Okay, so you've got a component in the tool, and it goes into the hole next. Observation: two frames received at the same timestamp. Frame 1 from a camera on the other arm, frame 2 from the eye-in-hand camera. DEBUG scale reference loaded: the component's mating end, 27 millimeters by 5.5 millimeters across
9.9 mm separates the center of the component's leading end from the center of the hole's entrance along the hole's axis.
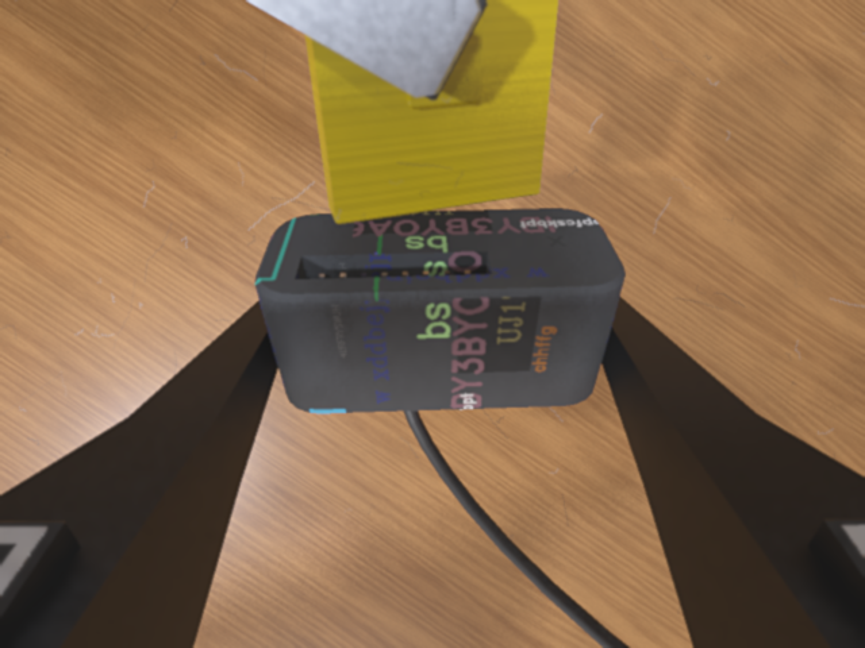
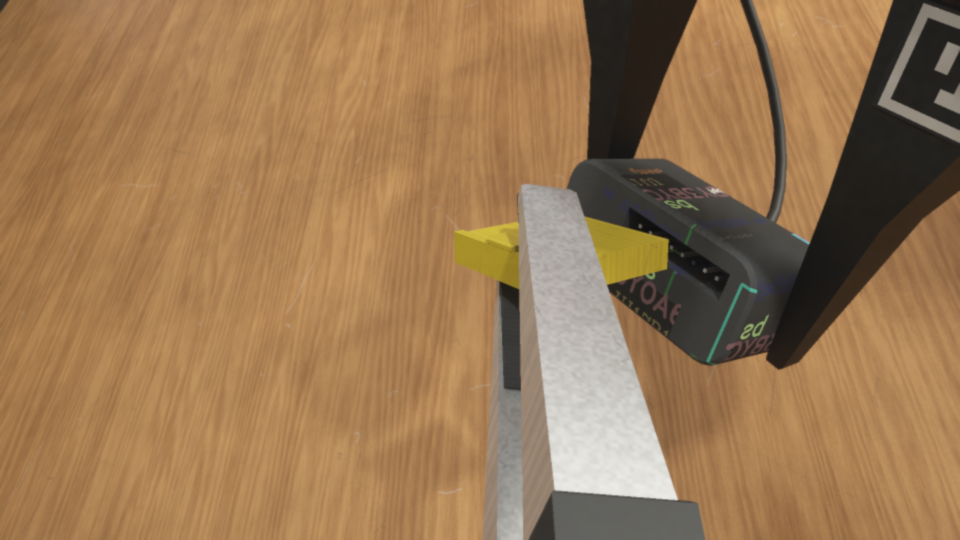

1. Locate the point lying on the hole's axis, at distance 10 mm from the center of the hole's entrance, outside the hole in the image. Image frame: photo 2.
(635, 255)

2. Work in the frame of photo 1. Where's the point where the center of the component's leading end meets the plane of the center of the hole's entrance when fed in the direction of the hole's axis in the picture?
(436, 265)

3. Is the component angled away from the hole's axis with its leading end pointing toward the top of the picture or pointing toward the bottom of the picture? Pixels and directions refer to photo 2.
up

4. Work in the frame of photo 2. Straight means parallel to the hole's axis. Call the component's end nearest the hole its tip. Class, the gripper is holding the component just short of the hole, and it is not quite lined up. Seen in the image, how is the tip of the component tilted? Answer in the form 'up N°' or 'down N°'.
up 5°

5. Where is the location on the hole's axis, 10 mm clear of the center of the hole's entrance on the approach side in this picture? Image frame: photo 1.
(389, 201)

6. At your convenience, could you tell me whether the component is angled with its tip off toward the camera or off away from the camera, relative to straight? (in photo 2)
Toward

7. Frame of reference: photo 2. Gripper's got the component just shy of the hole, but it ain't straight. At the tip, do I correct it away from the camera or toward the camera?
Away

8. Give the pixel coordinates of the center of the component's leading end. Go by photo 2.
(615, 238)

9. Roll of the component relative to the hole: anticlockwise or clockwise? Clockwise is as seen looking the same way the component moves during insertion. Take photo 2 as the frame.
anticlockwise

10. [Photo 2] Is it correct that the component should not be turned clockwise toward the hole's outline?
No

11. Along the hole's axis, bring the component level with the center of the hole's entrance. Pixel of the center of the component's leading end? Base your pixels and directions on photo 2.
(651, 235)

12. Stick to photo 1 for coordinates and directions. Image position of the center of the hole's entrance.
(394, 265)

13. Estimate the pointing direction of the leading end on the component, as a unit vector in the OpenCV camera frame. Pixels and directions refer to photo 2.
[0.82, -0.18, 0.54]

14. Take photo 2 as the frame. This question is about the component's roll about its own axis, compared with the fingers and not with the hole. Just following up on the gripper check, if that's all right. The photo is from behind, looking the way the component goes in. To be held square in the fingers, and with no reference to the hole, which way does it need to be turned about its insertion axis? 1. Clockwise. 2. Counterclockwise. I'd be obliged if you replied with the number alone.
1

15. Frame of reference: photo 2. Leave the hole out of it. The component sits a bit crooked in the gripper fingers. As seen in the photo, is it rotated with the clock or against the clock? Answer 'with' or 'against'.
against

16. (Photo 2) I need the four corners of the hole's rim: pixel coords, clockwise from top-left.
(629, 206), (730, 274), (718, 301), (620, 232)

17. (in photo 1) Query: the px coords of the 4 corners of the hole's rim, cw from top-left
(301, 256), (487, 251), (492, 274), (294, 279)

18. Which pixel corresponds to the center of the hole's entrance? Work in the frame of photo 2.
(671, 251)

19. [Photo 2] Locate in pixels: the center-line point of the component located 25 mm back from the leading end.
(511, 261)

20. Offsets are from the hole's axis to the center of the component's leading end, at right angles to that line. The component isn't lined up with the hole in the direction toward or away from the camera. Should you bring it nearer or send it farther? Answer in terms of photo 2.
Nearer

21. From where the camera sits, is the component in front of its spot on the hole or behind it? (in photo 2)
behind

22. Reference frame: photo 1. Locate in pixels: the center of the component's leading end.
(436, 202)

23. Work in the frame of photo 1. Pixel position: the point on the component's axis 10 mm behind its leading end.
(434, 121)

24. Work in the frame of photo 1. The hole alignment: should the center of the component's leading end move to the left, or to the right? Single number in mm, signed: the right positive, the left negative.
-6.0

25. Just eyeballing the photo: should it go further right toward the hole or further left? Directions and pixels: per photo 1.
It should go further left.
